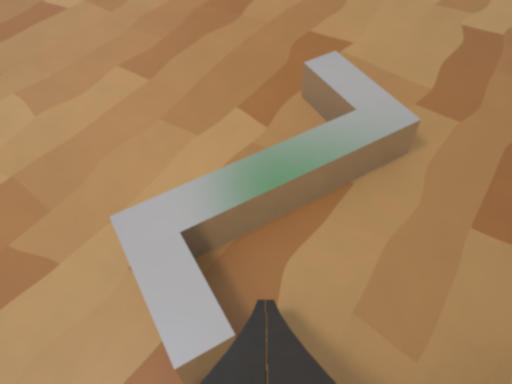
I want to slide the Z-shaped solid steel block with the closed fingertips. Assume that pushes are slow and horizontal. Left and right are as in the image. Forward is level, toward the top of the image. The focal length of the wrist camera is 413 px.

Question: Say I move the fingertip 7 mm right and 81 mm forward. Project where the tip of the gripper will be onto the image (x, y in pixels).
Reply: (277, 162)

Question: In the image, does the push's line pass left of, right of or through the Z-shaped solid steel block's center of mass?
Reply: Through it

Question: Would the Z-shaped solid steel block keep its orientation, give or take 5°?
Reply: Yes
